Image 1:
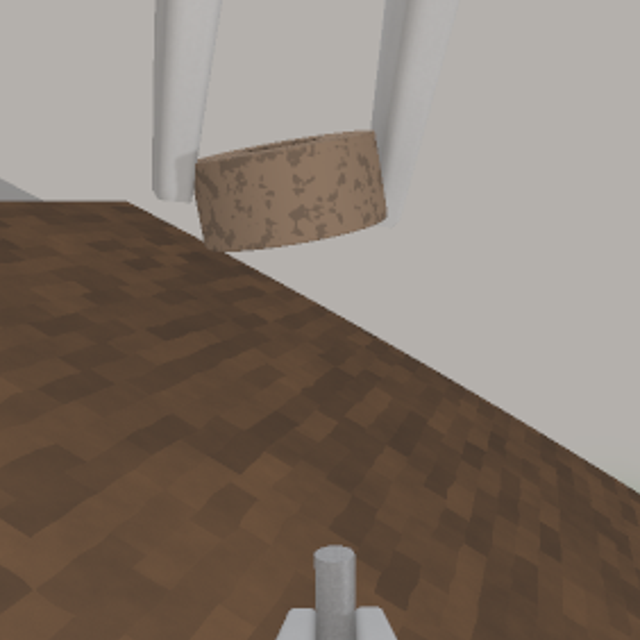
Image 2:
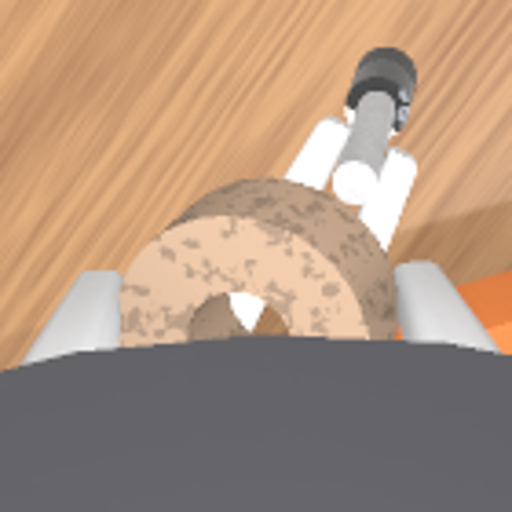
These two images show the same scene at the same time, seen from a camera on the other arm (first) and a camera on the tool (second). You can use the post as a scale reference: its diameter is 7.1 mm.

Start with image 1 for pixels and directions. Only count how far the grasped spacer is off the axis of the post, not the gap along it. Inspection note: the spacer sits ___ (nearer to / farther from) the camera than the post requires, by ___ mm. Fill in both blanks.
Farther from, 1.4 mm
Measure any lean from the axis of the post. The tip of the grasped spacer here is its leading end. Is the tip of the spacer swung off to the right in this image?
Yes.
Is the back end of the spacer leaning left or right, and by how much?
Left, 8°
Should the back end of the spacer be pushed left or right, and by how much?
Right, 8°
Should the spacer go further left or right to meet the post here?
right
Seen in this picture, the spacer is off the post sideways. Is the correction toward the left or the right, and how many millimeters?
Toward the right, 5.1 mm
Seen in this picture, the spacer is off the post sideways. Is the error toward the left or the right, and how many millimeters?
Toward the left, 5.1 mm
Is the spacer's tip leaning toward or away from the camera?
It's leaning away from the camera.
